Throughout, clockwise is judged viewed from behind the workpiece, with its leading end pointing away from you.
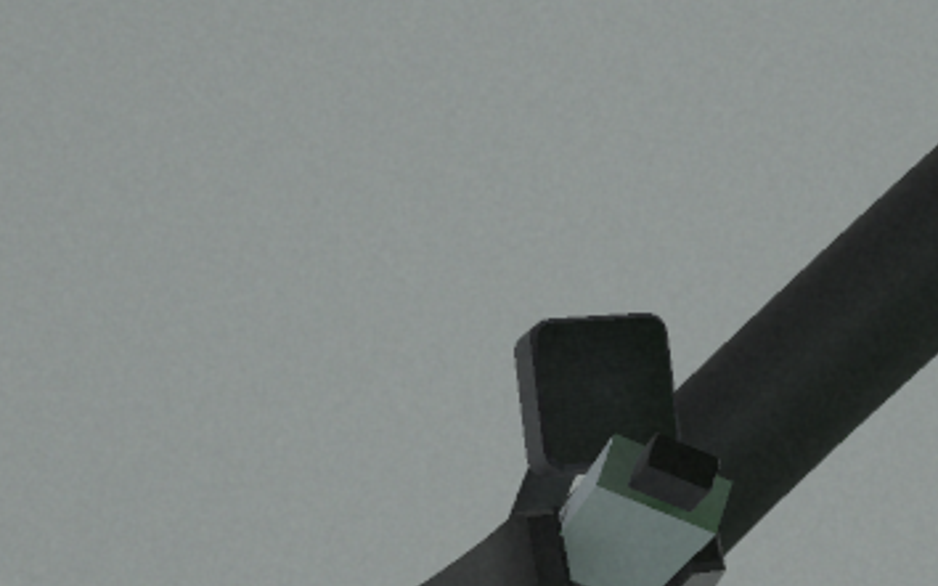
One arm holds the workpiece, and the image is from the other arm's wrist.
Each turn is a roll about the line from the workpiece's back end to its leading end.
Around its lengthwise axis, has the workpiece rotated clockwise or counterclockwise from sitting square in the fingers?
Counterclockwise
